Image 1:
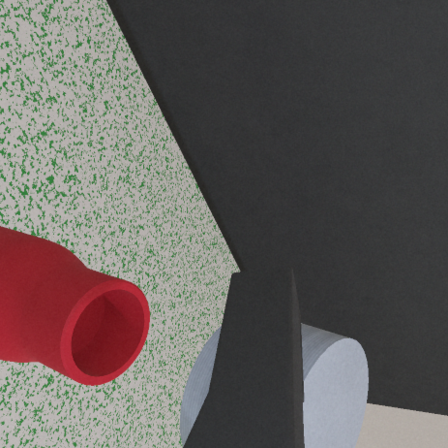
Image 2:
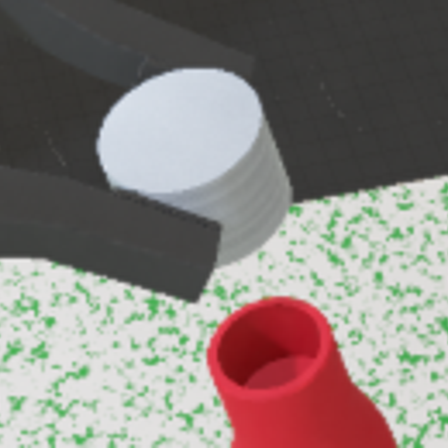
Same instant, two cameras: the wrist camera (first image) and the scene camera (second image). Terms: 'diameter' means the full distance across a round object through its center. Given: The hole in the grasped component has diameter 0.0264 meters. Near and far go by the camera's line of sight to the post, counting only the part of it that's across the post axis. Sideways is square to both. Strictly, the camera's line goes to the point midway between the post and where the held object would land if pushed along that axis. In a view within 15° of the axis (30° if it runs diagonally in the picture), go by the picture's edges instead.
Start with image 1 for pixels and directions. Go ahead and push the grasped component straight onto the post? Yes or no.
Yes. It's lined up and straight, so push it straight on.

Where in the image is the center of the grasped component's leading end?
(235, 386)

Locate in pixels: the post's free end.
(110, 332)

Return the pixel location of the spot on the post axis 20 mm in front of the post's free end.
(171, 358)

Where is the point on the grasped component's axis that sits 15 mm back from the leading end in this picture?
(301, 414)

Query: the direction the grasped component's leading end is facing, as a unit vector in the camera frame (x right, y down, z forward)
[-0.82, -0.15, 0.55]

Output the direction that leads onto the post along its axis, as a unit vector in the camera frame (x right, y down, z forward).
[-0.82, -0.14, 0.55]

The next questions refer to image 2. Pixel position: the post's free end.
(268, 346)

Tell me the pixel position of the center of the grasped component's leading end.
(211, 208)

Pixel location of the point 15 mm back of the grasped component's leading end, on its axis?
(187, 150)

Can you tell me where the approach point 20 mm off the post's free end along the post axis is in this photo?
(240, 274)

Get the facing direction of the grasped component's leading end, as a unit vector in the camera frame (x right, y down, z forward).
[0.33, 0.80, 0.50]

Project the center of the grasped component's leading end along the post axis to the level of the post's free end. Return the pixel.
(266, 346)

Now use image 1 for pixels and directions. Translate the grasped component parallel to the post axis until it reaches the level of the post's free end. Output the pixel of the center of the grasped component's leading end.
(108, 334)
